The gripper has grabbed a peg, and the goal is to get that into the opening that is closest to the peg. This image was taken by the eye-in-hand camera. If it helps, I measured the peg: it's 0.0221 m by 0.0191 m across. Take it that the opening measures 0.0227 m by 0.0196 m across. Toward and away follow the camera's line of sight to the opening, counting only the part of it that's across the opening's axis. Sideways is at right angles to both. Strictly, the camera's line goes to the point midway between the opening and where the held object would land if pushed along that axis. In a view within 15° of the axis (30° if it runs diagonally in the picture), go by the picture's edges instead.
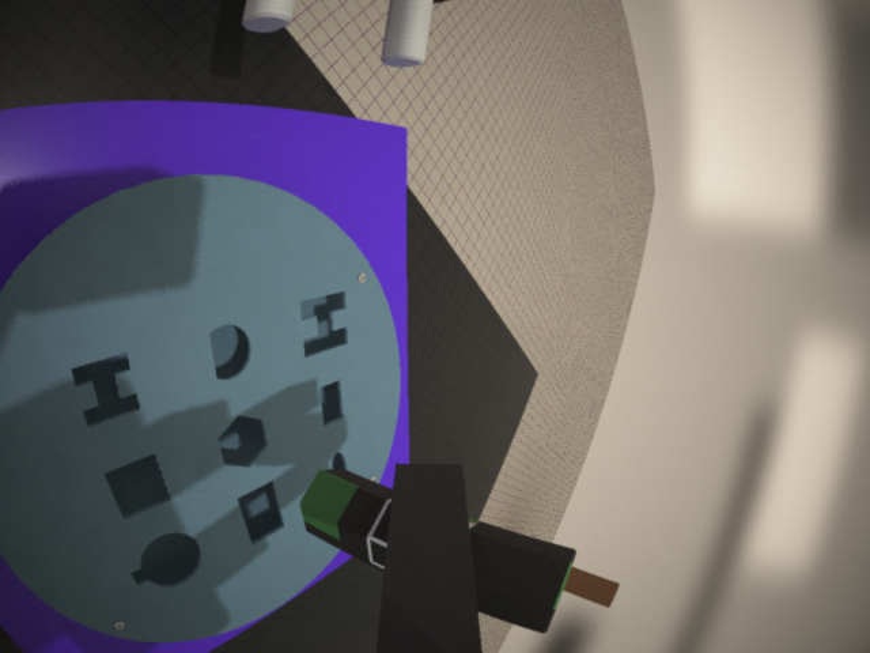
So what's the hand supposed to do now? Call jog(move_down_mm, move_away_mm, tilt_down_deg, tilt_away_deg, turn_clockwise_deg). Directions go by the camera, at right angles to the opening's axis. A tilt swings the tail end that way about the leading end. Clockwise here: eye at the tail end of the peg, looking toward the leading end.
jog(0.8, -0.1, 7, -6, 2)
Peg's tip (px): x=323, y=498
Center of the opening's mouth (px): x=244, y=442
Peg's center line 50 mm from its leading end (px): x=482, y=566
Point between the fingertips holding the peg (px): x=428, y=523
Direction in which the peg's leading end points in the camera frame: [-0.88, -0.16, 0.45]
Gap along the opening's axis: 45.8 mm
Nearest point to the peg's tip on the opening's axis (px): x=321, y=500
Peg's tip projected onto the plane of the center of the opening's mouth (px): x=245, y=440
